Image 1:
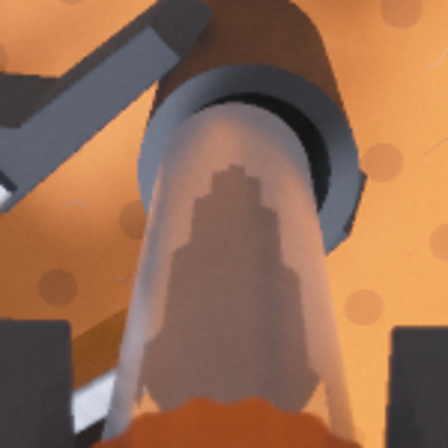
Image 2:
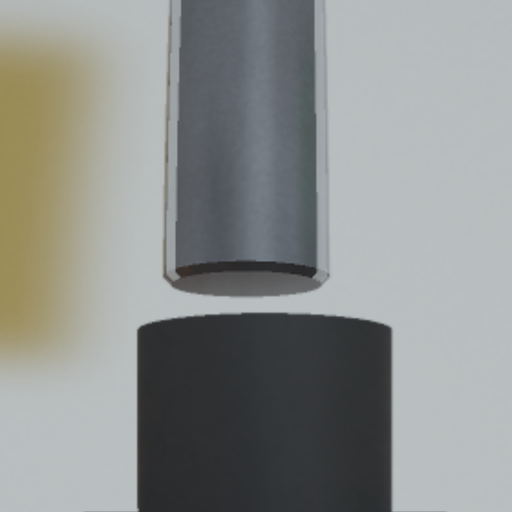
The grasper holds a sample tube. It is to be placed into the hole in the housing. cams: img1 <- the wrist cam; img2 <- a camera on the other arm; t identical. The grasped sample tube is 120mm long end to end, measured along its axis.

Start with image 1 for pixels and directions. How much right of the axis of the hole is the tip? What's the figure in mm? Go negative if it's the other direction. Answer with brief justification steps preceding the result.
Tip at x=233, y=175, hole at x=248, y=173
Gap along the axis ≈ 5.6 mm
Pushed straight in, it lands at x=234, y=165
Its miss has a component of 14.9 px left
Scale that way ≈ 7.12 px/mm
Offset = 14.9 / 7.12 = 2.1 mm
=> -2.1

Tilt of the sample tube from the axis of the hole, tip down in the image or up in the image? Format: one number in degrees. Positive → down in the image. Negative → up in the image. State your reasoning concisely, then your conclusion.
Tip at x=233, y=175
50 mm back along its center line: x=231, y=298
If it were straight, that would be at x=231, y=298
The difference has a component of 0.0 px down in the image
At about 9.03 px/mm, that's 0.0 / 9.03 = 0.0 mm
Its tail end leans asin(0.0 / 50) = 0° that way
=> 0

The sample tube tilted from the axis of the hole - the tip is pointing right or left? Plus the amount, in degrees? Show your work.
Tip at x=233, y=175
50 mm back along its center line: x=231, y=298
If it were straight, that would be at x=231, y=298
The difference has a component of 0.0 px left
At about 9.59 px/mm, that's 0.0 / 9.59 = 0.0 mm
Its tail end leans asin(0.0 / 50) = 0° that way
=> 0°

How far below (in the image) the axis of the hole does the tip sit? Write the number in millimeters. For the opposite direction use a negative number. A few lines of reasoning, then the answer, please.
Tip at x=233, y=175, hole at x=248, y=173
Gap along the axis ≈ 5.6 mm
Pushed straight in, it lands at x=234, y=165
Its miss has a component of 8.0 px up in the image
Scale that way ≈ 6.87 px/mm
Offset = 8.0 / 6.87 = 1.2 mm
=> -1.2

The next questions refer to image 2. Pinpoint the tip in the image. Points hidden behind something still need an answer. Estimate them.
x=246, y=285

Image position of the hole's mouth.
x=264, y=330

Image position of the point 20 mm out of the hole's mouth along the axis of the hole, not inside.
x=264, y=176

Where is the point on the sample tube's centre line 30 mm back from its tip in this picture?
x=247, y=63

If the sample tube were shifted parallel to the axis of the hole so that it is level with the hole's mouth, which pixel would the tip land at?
x=246, y=329

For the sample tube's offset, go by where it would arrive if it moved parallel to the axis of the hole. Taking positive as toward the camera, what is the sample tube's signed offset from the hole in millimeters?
+0.7 mm

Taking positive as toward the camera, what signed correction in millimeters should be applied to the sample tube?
-0.7 mm
